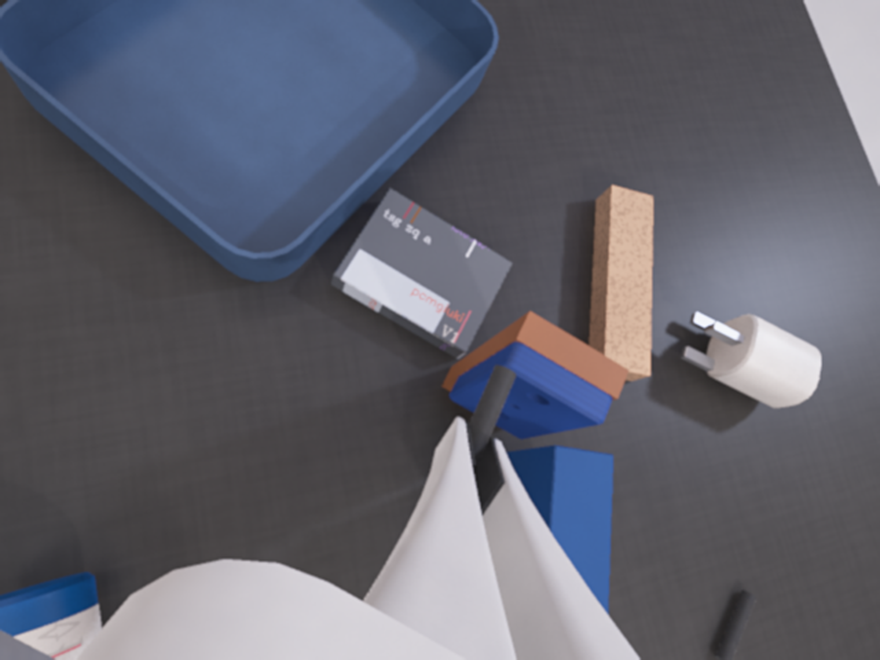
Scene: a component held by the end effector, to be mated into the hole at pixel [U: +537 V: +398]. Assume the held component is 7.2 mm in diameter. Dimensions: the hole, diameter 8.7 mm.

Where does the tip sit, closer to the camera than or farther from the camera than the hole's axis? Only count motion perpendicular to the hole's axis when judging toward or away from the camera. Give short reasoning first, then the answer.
Tip at (505, 370), hole at (537, 398)
Gap along the axis ≈ 4.5 mm
Pushed straight in, it lands at (511, 358)
Its miss has a component of 25.6 px closer to the camera
Scale that way ≈ 1.01 px/mm
Offset = 25.6 / 1.01 = 25.3 mm
Answer: Closer
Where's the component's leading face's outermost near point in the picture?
(506, 367)
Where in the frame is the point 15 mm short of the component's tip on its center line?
(486, 414)
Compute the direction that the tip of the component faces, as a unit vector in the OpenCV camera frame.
[0.42, -0.86, 0.28]
